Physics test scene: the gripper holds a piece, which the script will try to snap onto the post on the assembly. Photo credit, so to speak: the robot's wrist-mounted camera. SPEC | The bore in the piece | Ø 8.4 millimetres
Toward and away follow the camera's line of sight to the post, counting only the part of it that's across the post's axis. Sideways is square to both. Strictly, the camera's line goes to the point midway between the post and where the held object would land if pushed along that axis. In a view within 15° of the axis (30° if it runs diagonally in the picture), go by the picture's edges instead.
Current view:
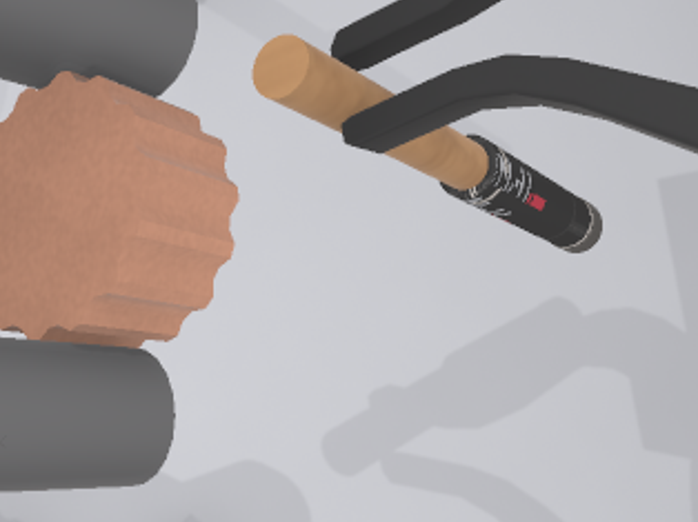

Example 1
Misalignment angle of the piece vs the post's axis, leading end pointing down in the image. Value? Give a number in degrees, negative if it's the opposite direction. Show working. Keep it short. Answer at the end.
Leading end at [141, 226]
10 mm back along its center line: [75, 210]
If it were straight, that would be at [75, 210]
The difference has a component of 0.0 px up in the image
At about 10.75 px/mm, that's 0.0 / 10.75 = 0.0 mm
Its rear end leans asin(0.0 / 10) = 0° that way
Answer: 0
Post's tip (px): [280, 66]
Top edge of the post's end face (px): [293, 35]
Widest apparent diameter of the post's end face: 68 px
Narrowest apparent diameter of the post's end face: 51 px
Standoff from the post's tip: 20.7 mm
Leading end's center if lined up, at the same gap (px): [174, 11]
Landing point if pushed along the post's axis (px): [256, 255]
